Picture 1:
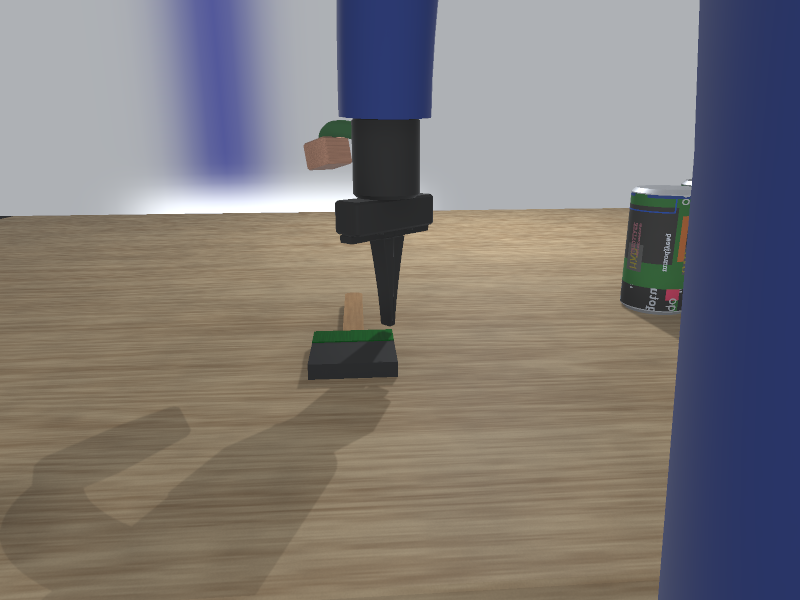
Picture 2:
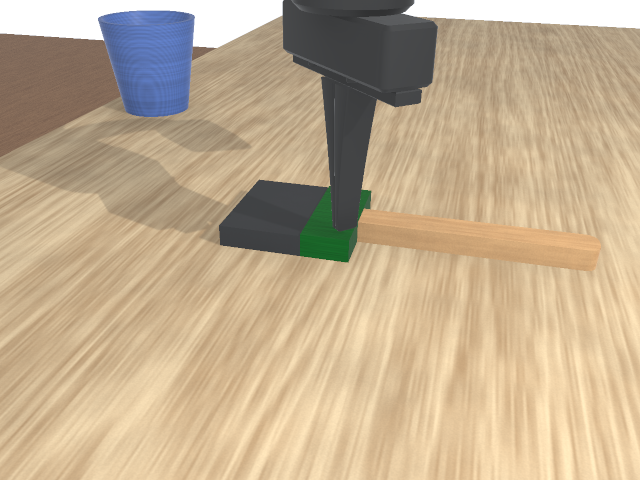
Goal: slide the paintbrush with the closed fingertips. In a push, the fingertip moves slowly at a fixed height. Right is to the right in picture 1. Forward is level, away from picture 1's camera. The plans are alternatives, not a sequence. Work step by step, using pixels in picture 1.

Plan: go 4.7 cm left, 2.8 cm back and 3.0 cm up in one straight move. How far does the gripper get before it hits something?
Path of the gripper's tip: (387, 324) to (327, 299)
Height above the table: 1.8 cm to 4.8 cm
Nothing is in the way.
Answer: All the way

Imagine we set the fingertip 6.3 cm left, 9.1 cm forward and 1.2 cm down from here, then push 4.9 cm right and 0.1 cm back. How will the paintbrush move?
Center of mass: (353, 337)
Path: (327, 307) to (375, 307)
Looking along the push, its line passes 9.0 cm left of the center of mass.
Pushing on the left turns it clockwise.
Answer: It slides, and turns clockwise by about 15° (seen from above).
